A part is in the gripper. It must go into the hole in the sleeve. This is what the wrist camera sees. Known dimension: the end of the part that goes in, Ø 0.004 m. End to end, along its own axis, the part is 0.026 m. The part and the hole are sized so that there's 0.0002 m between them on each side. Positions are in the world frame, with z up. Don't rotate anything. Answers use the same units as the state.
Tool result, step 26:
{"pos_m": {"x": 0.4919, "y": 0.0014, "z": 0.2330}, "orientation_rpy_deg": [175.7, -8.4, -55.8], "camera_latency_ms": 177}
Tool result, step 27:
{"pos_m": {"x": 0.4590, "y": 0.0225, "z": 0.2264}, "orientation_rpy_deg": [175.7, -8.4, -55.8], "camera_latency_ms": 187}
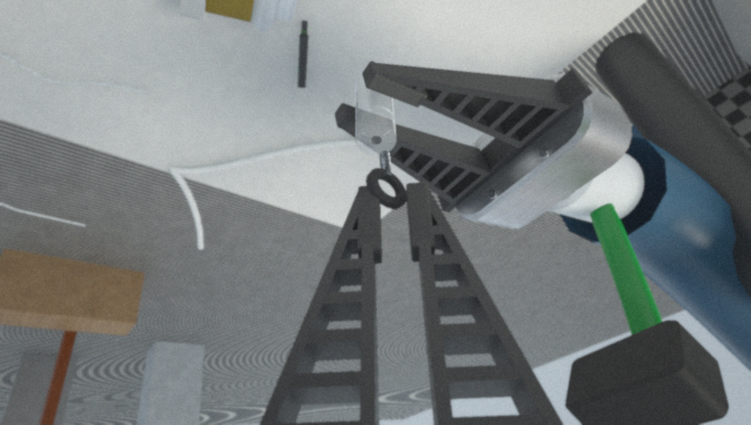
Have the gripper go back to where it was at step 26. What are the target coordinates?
{"x": 0.4919, "y": 0.0014, "z": 0.2330}
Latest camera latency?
187 ms
